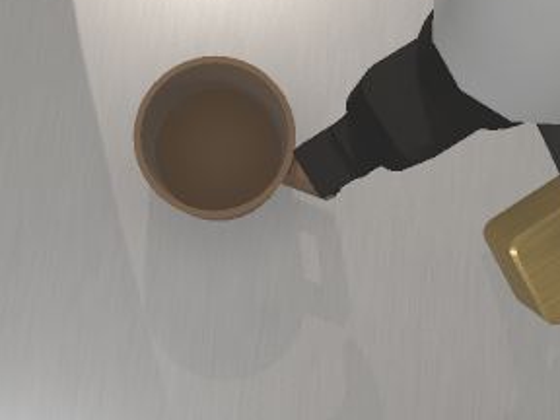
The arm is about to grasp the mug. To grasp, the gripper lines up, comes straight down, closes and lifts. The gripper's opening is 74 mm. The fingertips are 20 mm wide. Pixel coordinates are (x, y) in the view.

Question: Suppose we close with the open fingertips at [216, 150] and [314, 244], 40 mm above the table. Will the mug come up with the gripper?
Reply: Yes
